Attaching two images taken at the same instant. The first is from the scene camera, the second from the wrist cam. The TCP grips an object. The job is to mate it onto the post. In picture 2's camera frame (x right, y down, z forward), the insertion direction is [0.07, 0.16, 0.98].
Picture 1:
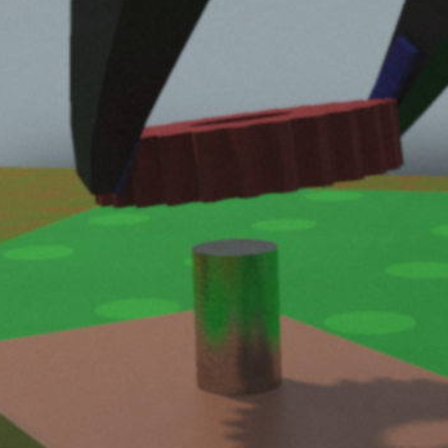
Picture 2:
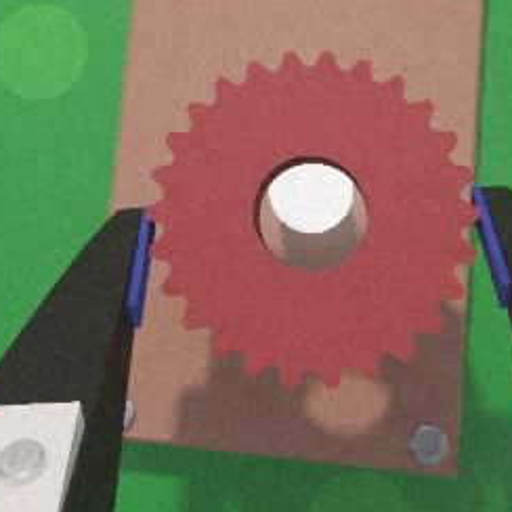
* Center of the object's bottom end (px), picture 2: (312, 217)
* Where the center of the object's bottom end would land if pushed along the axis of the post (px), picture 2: (312, 215)
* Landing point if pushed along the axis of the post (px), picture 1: (251, 250)
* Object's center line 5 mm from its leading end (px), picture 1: (244, 151)
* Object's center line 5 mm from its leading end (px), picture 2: (311, 215)
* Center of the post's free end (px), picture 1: (234, 246)
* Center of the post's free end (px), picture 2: (310, 189)
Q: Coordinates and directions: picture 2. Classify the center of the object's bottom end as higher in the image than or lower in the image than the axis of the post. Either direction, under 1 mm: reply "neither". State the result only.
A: Lower
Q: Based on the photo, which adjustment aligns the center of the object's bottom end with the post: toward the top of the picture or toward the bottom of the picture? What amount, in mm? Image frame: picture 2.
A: 4 mm up
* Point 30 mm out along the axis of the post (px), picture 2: (311, 191)
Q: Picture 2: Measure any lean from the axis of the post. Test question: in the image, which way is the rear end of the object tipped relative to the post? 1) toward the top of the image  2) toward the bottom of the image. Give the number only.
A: 1
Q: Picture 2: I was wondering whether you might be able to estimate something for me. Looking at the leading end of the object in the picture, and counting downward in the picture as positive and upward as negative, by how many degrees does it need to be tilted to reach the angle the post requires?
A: -6°
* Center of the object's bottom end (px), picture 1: (249, 182)
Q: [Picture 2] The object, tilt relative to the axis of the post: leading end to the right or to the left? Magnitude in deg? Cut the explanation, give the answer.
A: 3 degrees right
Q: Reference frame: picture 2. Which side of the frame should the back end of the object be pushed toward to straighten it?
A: Right
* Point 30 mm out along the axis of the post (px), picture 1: (228, 57)
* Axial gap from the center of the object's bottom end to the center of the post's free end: 11 mm
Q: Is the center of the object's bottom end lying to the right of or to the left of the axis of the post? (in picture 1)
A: Right
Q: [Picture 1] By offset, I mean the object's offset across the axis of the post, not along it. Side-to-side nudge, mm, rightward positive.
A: -3 mm
